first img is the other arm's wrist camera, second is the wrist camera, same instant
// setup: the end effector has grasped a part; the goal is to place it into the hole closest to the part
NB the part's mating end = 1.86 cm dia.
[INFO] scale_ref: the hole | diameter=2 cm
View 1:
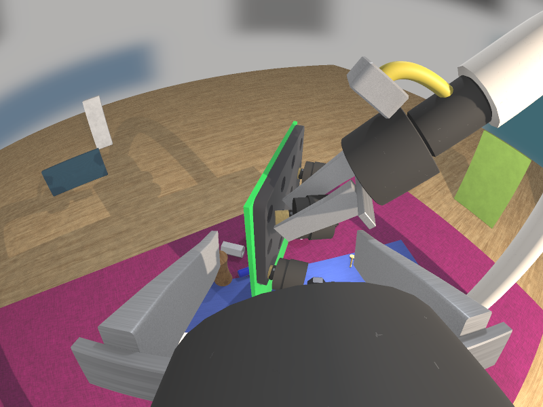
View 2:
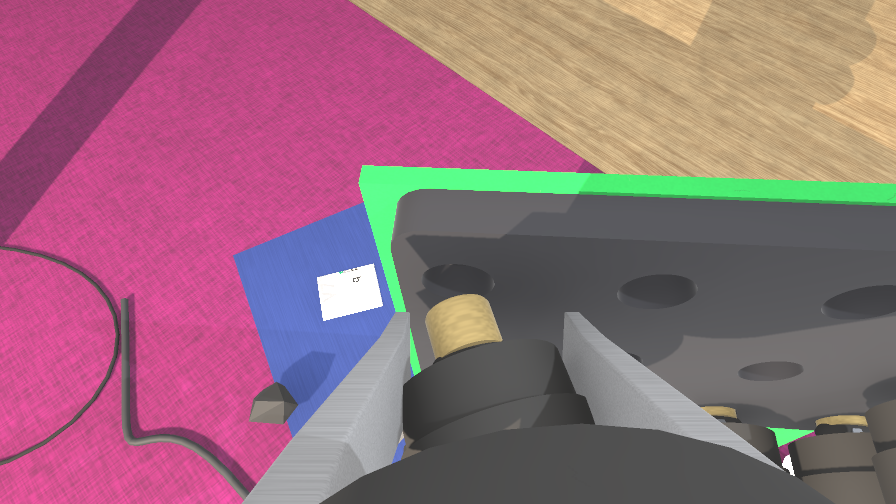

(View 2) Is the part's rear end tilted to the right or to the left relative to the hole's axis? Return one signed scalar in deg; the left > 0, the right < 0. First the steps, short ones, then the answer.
Tip at [456, 311]
30 mm back along its center line: [490, 415]
If it were straight, that would be at [448, 420]
The difference has a component of 41.4 px to the right
At about 4.03 px/mm, that's 41.4 / 4.03 = 10.3 mm
Its rear end leans asin(10.3 / 30) = 20° that way, so its tip points to the left
=> -20
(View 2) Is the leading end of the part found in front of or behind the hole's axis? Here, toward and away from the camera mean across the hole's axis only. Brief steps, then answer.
View 2: tip at [456, 311], hole at [457, 282]
View 1: tip at [275, 219], hole at [270, 213]
Let g be the gap along the axis, d the offset away from view 2's camera, and s the offset to the right in view 2
s ≈ 0.3 mm
In view 2 it looks 7.9 mm out along the axis: 0.88 g + 0.47 d = 7.9
In view 1 it looks 4.6 mm across the axis (down is positive): 0.75 d - 0.66 s = 4.6
Solving: g = 5.6 mm, d = 6.4 mm
=> behind
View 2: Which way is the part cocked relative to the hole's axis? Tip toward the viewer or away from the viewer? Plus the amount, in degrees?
3° away
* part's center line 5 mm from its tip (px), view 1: [279, 219]
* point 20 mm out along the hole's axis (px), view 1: [289, 217]
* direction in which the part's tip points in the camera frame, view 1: [-1.00, 0.05, -0.03]
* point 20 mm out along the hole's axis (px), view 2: [452, 352]
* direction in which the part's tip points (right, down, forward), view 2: [-0.27, -0.80, 0.53]
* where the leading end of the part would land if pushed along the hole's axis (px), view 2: [458, 293]
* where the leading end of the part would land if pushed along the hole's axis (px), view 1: [270, 218]
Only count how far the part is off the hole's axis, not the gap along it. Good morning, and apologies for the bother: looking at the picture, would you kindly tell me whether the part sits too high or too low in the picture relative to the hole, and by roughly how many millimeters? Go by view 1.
Too low, by 4.6 mm
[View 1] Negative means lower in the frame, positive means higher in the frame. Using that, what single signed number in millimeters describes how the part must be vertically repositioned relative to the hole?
+4.6 mm
